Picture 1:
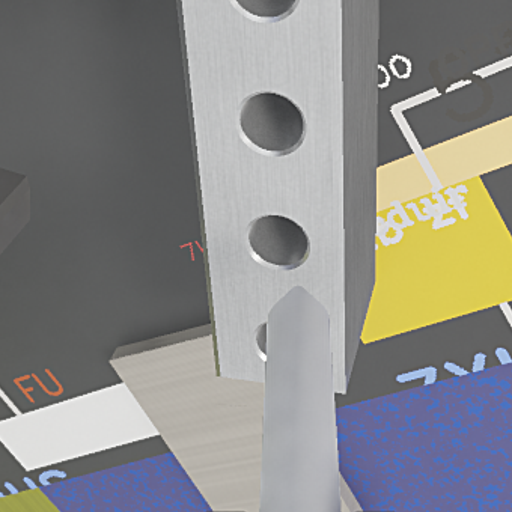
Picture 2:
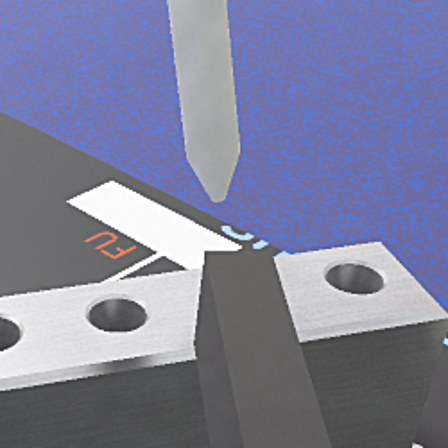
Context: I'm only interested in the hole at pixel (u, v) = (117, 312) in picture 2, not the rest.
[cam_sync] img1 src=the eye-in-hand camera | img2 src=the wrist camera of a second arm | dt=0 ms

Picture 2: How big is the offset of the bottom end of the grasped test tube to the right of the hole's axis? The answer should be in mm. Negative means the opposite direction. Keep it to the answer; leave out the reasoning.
18.4
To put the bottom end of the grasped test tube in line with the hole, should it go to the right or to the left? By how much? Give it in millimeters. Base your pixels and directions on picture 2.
left, 18.4 mm
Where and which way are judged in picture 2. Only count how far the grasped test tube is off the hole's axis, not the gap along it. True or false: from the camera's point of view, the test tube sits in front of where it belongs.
False
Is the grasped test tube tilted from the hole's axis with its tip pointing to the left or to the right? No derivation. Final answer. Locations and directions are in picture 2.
right
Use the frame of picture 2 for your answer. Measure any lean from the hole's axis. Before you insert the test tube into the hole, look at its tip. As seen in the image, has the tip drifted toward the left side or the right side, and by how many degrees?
The right side, 10 degrees
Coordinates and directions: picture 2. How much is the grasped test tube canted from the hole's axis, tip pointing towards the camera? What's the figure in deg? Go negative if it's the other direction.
11
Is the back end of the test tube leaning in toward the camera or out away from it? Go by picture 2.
away
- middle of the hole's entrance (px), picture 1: [270, 124]
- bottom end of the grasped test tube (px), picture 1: [298, 292]
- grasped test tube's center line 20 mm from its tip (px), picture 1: [298, 362]
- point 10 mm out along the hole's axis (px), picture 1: [255, 152]
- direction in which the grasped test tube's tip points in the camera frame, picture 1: [0.00, -0.46, 0.89]
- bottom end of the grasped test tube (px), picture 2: [218, 199]
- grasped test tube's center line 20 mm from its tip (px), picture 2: [207, 96]
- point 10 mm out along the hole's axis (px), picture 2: [117, 269]
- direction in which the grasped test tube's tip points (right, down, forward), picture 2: [0.18, 0.88, 0.43]
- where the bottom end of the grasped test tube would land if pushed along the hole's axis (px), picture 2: [212, 273]
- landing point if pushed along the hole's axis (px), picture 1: [319, 234]
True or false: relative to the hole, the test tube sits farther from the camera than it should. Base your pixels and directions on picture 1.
True
